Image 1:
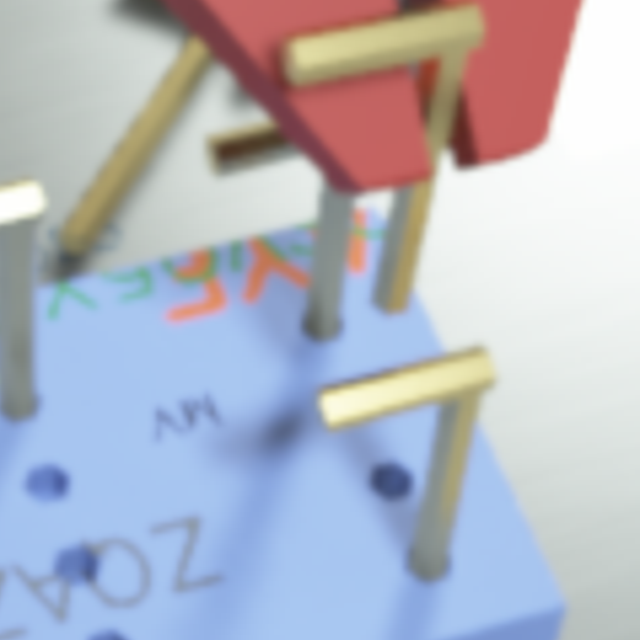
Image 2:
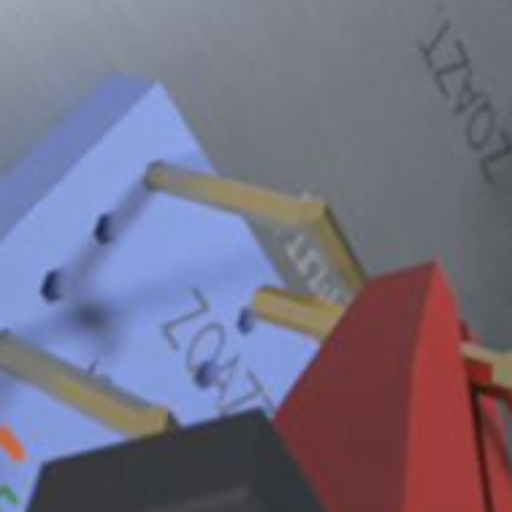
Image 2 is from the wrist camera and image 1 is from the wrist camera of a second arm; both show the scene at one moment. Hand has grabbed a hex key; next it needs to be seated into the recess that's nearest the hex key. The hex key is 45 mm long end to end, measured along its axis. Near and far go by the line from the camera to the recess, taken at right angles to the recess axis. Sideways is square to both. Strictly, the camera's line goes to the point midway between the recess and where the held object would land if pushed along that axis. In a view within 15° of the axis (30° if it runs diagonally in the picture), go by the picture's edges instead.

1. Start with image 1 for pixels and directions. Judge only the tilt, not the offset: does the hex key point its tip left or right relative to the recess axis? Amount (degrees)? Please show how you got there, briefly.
Tip at (390, 300)
30 mm back along its center line: (430, 113)
If it were straight, that would be at (418, 112)
The difference has a component of 11.9 px right
At about 11.07 px/mm, that's 11.9 / 11.07 = 1.1 mm
Its rear end leans asin(1.1 / 30) = 2° that way, so its tip points left
Answer: left, 2°

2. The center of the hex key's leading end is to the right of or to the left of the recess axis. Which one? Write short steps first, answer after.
Tip at (390, 300), recess at (391, 481)
Gap along the axis ≈ 33.9 mm
Pushed straight in, it lands at (362, 479)
Its miss has a component of 28.7 px left
Scale that way ≈ 9.32 px/mm
Offset = 28.7 / 9.32 = 3.1 mm
Answer: left
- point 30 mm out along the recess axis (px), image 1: (417, 324)
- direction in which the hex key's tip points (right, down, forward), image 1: [-0.03, 0.60, 0.80]
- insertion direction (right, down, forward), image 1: [0.01, 0.60, 0.80]
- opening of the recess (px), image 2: (107, 227)
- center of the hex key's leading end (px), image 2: (260, 300)
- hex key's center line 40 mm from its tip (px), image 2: (500, 377)
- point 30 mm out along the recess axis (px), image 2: (237, 272)
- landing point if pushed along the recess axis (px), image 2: (111, 246)

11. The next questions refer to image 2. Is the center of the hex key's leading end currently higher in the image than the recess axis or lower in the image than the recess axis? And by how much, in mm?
lower, 2.3 mm

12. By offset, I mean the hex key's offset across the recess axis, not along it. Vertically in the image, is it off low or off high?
Low
